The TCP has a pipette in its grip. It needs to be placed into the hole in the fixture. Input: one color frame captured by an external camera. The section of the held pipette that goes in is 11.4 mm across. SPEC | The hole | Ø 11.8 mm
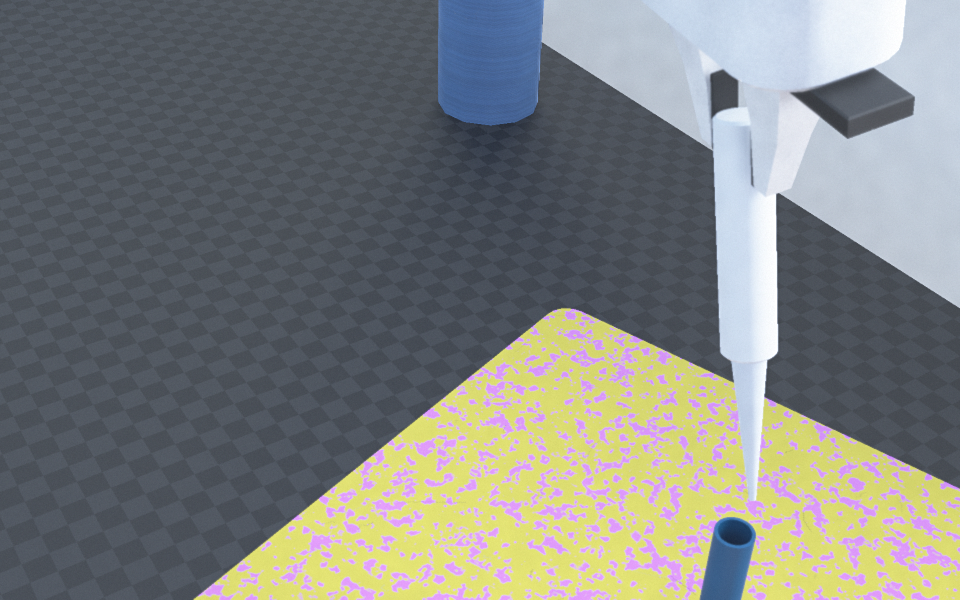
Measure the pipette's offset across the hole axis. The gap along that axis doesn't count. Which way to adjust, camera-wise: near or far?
Far.
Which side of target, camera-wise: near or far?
Near.
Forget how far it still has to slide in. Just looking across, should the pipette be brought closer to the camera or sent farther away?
farther away
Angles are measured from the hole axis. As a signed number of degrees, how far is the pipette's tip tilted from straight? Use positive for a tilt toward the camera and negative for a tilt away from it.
+11°
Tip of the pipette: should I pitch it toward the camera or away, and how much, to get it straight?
Away, 11°
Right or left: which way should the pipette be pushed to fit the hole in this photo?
It should be pushed to the left.
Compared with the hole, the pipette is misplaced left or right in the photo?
Right
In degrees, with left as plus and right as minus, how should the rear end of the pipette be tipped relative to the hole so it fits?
-12°
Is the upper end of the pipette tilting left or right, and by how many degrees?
Left, 12 degrees
